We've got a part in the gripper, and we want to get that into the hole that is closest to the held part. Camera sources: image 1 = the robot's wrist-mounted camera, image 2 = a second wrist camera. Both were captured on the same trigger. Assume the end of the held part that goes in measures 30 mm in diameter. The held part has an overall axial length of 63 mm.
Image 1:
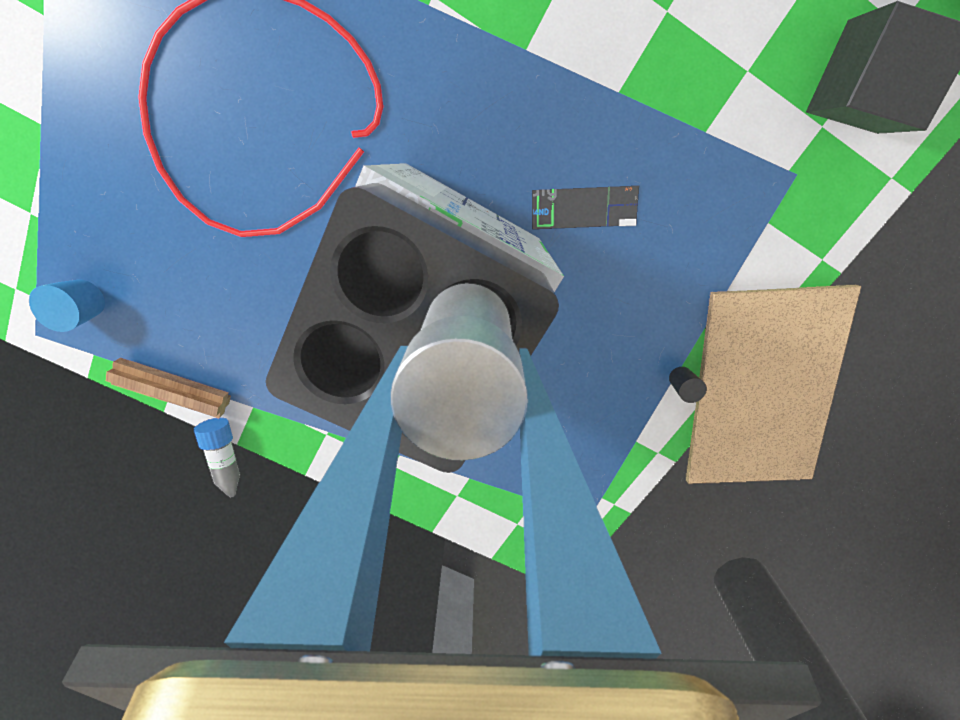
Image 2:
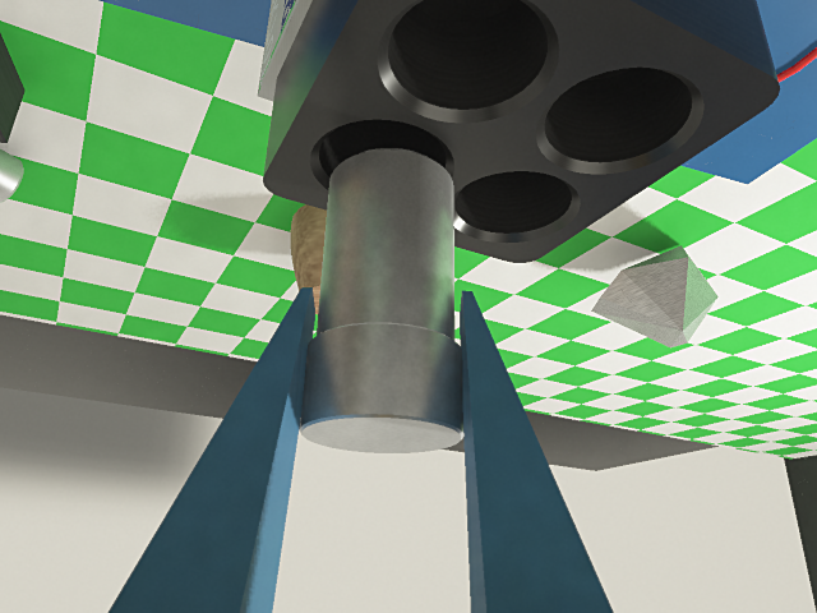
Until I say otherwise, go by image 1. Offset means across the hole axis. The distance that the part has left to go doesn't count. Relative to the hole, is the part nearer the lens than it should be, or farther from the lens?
Nearer
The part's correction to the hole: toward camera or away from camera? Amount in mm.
Away from camera, 2 mm.
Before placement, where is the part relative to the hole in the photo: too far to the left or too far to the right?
It's too far to the left.
